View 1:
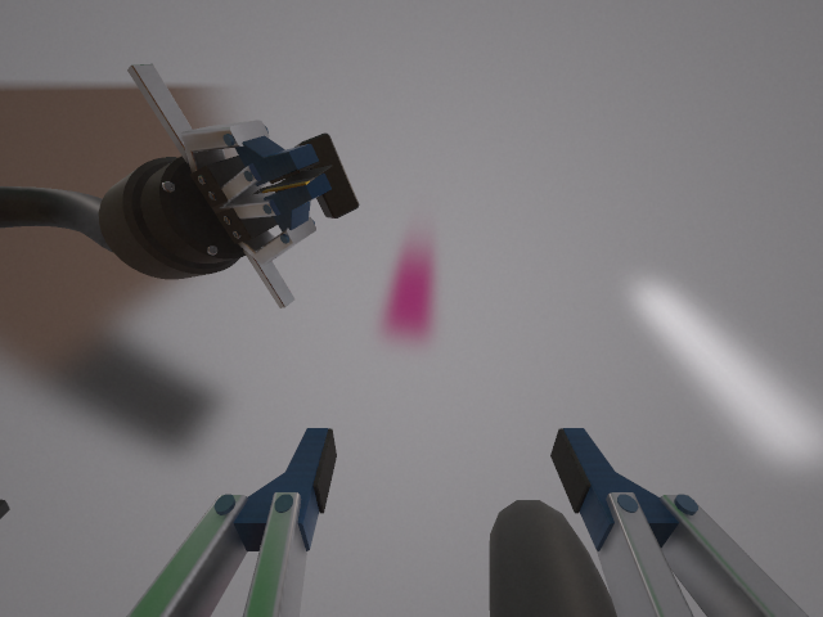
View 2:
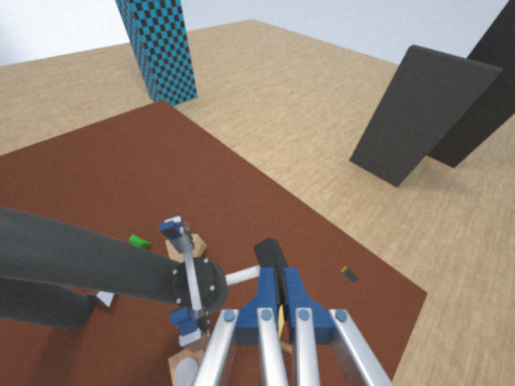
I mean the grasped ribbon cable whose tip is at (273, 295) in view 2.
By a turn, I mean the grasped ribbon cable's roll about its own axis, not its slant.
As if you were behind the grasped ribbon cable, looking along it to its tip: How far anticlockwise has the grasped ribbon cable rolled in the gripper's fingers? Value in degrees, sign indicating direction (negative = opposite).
+9
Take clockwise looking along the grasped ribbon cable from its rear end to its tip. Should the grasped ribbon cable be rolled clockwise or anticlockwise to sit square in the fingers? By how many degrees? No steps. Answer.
Clockwise, 9°
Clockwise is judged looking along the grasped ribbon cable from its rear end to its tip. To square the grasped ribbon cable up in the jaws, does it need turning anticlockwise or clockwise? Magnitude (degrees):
Clockwise, 9°
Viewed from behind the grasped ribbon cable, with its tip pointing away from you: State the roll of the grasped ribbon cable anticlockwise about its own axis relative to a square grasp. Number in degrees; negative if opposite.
+9
